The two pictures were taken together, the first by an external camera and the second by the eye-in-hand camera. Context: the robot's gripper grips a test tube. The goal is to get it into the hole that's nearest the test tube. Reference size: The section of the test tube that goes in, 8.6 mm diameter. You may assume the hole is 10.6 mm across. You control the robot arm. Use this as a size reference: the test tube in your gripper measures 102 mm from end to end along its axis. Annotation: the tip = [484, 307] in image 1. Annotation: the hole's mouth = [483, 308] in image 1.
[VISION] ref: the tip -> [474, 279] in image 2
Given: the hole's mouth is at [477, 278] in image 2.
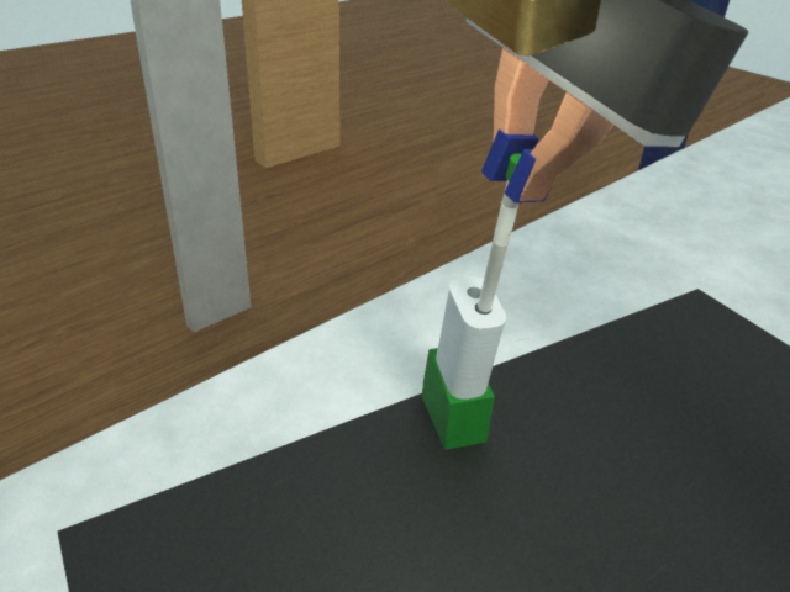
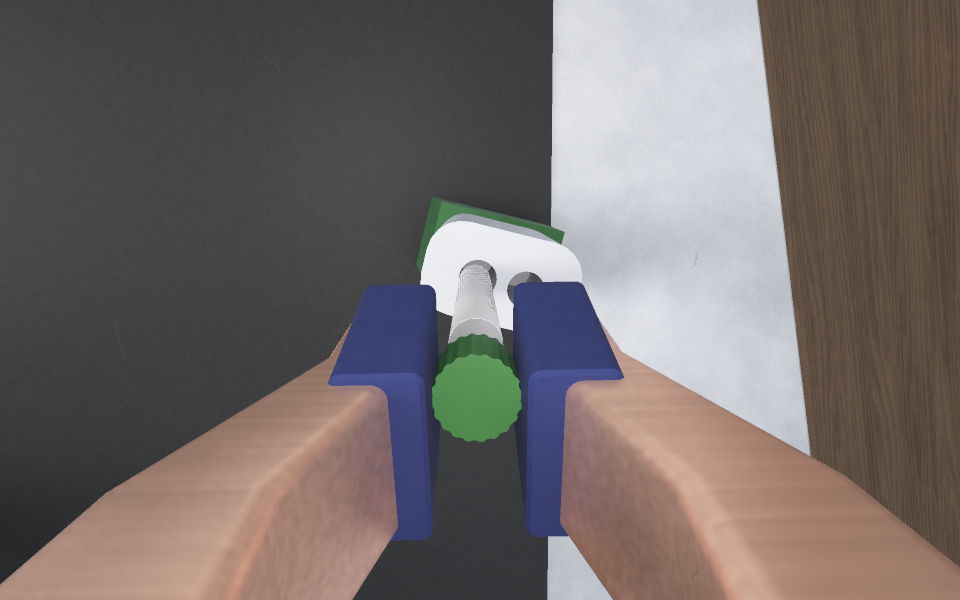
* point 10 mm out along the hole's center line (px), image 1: [486, 296]
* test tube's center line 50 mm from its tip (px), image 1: [500, 242]
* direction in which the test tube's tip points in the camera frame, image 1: [-0.08, 0.72, 0.69]
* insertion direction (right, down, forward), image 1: [-0.08, 0.72, 0.69]
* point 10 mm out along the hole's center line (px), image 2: [478, 283]
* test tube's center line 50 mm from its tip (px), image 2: [475, 313]
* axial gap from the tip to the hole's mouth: 1.7 mm
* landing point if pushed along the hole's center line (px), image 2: [474, 278]
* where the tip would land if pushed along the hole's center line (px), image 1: [484, 309]

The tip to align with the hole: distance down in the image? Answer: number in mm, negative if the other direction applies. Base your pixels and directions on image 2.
0.0

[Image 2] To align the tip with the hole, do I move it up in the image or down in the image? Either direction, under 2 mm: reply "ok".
ok

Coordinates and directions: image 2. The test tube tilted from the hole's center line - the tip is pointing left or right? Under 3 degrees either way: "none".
none

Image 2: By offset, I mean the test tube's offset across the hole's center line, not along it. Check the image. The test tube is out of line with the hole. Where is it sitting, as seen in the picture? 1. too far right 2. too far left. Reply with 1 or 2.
2

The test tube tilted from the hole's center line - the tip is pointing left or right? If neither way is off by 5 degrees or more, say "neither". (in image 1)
neither

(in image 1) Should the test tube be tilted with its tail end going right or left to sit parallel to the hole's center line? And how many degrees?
0 degrees
